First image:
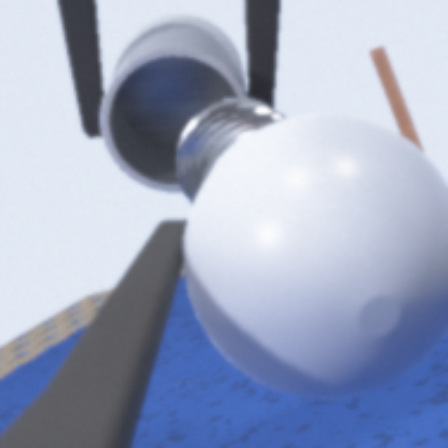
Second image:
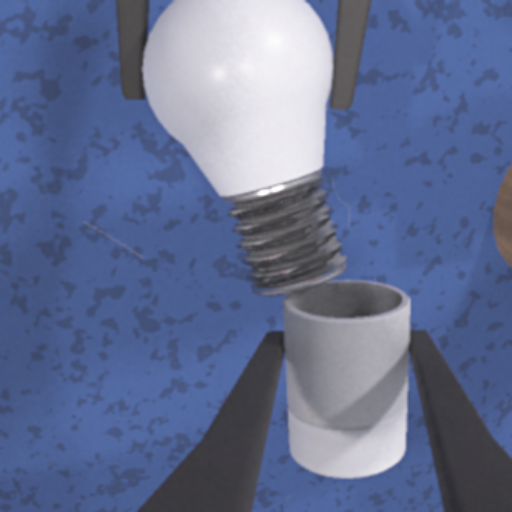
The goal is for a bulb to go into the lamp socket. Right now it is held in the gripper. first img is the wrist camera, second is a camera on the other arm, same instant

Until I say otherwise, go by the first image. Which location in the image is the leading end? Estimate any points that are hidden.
[234, 156]

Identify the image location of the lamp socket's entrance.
[175, 121]

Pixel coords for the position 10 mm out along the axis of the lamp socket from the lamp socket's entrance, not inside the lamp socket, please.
[174, 134]

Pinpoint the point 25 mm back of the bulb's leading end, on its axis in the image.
[271, 196]

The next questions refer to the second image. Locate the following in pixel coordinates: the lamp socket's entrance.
[346, 298]

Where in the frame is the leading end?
[299, 278]

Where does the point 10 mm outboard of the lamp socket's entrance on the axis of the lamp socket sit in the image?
[345, 258]

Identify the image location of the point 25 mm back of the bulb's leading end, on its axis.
[272, 183]

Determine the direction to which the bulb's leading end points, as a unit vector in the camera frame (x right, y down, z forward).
[0.26, 0.89, 0.37]

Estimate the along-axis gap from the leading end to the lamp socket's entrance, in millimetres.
3

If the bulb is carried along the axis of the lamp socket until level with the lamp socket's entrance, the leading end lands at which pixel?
[299, 289]

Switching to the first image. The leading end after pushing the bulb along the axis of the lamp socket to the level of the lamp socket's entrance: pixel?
[234, 152]

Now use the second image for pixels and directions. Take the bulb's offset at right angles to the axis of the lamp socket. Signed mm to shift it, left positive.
-11 mm

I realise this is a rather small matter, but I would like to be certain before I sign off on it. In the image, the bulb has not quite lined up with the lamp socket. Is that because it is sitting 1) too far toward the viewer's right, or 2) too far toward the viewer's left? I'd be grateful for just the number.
2

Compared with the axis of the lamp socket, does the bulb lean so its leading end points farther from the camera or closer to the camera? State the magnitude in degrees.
2 deg closer

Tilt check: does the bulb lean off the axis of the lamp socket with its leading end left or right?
Right

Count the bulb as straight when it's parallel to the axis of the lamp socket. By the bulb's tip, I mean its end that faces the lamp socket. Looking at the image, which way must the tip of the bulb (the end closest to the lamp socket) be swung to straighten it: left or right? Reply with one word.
left

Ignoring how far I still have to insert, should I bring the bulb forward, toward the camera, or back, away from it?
I should bring it forward.

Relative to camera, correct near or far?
Near

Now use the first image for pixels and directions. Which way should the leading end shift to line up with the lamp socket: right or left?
Left

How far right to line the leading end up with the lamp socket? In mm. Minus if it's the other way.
-12
